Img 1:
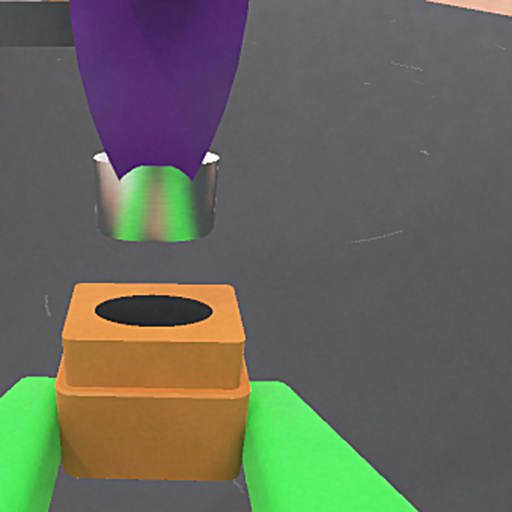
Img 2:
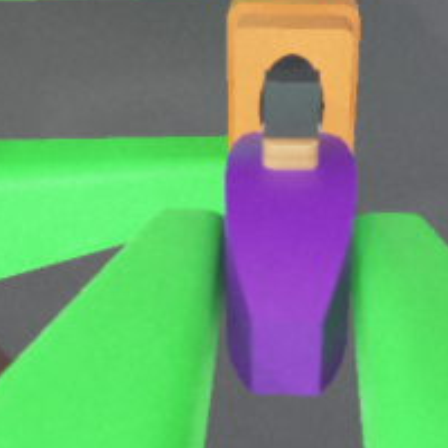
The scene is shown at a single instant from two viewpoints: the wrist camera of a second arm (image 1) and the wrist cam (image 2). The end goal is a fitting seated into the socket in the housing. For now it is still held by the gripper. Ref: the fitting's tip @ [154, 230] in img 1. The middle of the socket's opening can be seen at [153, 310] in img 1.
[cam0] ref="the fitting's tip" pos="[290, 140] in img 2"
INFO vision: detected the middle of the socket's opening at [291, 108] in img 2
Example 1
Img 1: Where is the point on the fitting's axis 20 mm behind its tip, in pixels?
[157, 66]

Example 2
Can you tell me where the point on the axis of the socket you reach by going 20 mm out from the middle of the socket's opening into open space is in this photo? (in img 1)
[155, 170]

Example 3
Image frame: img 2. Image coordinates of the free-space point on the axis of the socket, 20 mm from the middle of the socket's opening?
[290, 164]

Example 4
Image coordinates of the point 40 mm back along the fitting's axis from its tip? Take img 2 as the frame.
[287, 300]

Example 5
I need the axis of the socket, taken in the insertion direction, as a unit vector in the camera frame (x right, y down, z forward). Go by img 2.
[0.04, -0.45, 0.89]

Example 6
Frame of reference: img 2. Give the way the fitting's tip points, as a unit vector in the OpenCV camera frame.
[0.04, -0.45, 0.89]

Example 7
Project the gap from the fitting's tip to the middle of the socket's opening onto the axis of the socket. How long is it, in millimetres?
12.0 mm

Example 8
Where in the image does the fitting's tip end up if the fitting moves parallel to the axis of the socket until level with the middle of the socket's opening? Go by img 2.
[291, 108]

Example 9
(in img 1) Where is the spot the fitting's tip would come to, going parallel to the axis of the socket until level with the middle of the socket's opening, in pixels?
[153, 310]

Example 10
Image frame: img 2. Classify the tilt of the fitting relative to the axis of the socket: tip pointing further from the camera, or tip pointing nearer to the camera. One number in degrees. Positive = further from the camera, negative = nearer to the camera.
0.0

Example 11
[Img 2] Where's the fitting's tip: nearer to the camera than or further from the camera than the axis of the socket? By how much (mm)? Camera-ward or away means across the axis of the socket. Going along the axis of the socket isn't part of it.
0.0 mm

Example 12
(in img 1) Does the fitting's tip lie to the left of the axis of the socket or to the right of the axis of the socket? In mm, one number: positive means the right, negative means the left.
0.0

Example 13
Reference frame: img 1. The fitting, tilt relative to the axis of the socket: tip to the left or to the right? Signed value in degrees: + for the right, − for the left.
0.0
